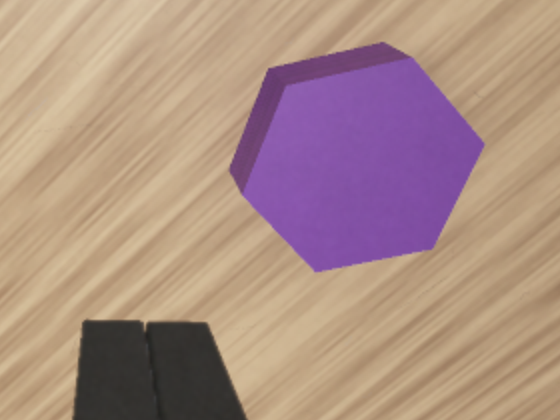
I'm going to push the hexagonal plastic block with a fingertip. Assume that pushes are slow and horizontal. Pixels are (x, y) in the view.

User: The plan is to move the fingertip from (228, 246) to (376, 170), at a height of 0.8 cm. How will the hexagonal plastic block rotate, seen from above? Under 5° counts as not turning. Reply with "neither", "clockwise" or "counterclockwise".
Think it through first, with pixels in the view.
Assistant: In the view, it goes mostly right.
The center of mass is at (349, 157). Projected to the push's height, it's at (346, 154).
The push's line passes below the center of mass.
Pushing right, below the center of mass, turns it counterclockwise.
Answer: counterclockwise
